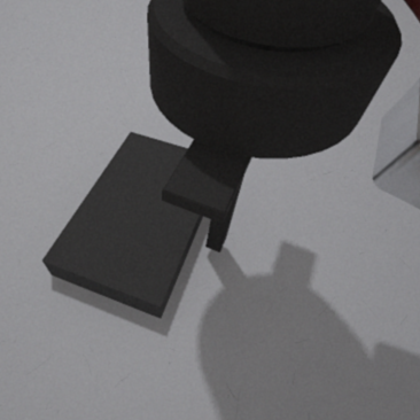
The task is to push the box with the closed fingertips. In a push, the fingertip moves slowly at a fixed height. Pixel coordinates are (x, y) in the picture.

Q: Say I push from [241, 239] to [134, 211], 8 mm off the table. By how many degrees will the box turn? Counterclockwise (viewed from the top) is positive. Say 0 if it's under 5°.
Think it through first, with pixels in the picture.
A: In the picture, it goes mostly left.
The center of mass is at [143, 212].
The push's line passes through the center of mass.
Pushing left, through the center of mass, slides it with almost no turn.
Answer: 0
